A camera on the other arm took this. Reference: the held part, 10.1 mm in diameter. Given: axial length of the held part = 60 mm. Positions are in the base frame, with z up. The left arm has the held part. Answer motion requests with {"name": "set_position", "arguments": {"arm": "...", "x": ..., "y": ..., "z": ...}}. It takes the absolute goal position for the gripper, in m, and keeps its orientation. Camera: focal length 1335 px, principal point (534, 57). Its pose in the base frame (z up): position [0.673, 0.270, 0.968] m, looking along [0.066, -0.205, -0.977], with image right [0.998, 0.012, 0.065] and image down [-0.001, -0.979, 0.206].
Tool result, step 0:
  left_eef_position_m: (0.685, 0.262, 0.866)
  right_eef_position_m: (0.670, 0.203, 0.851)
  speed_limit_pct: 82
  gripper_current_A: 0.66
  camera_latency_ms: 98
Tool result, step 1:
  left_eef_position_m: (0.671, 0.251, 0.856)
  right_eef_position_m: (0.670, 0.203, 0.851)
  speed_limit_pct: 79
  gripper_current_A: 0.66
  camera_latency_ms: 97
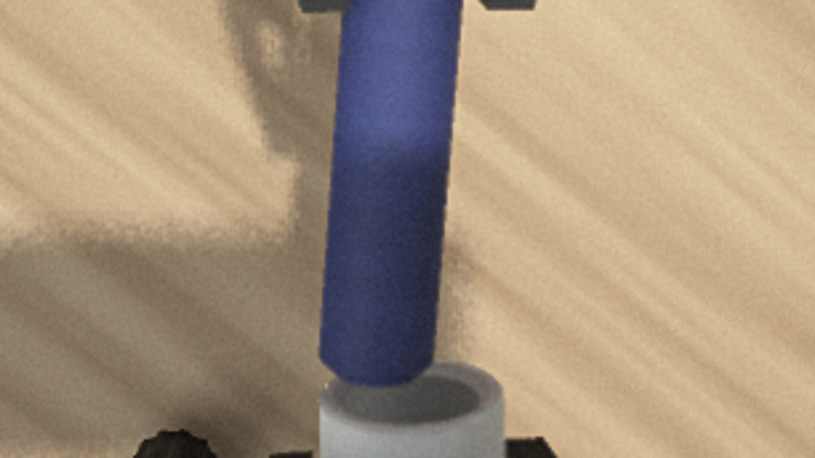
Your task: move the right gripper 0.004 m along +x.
{"name": "set_position", "arguments": {"arm": "right", "x": 0.674, "y": 0.203, "z": 0.851}}

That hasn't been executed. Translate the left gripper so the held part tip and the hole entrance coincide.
{"name": "set_position", "arguments": {"arm": "left", "x": 0.674, "y": 0.249, "z": 0.856}}
